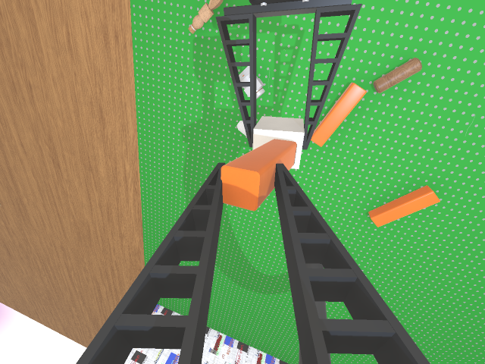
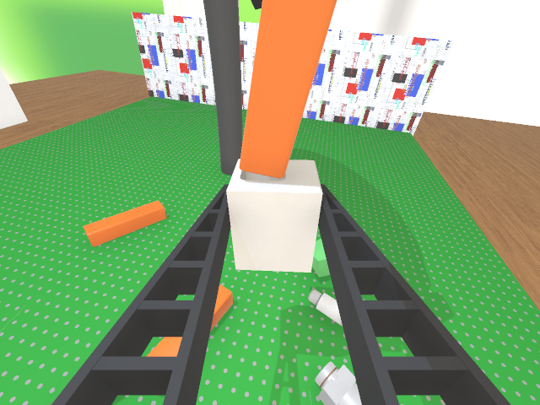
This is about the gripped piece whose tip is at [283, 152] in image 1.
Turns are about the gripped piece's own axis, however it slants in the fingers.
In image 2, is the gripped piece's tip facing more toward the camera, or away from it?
away

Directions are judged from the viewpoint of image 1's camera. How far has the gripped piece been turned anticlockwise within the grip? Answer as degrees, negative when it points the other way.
-3.1
